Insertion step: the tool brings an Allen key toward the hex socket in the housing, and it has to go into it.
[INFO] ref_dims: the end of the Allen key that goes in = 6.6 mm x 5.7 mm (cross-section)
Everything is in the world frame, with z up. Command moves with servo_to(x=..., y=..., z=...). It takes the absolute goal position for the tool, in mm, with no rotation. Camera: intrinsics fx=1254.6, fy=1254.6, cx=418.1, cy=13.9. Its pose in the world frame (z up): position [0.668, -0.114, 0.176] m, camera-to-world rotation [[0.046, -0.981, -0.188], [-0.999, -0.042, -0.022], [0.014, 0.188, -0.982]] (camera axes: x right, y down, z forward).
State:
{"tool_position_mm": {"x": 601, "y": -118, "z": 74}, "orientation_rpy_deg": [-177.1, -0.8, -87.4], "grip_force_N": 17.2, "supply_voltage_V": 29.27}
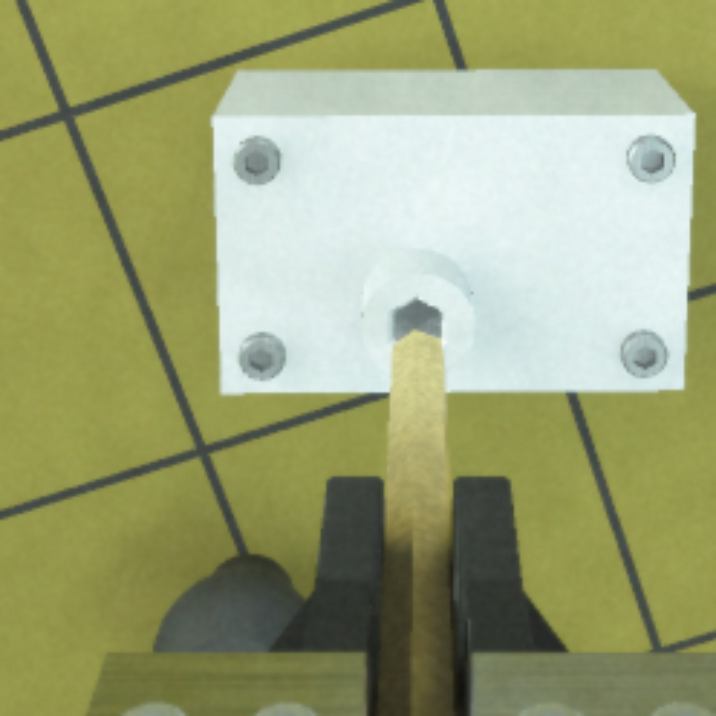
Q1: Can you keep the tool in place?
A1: servo_to(x=601, y=-118, z=74)

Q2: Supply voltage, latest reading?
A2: 29.27 V

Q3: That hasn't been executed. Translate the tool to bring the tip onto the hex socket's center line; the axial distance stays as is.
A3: servo_to(x=601, y=-118, z=74)
